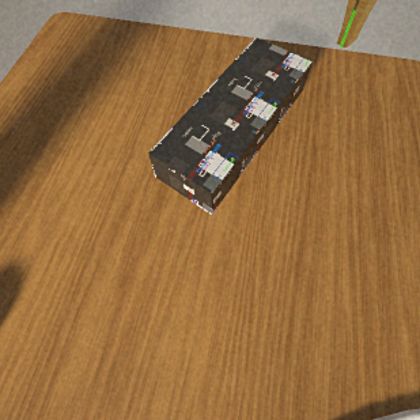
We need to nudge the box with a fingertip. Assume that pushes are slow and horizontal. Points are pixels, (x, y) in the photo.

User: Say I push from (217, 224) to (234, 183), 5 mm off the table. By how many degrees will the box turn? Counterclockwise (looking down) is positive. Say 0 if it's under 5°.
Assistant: 0
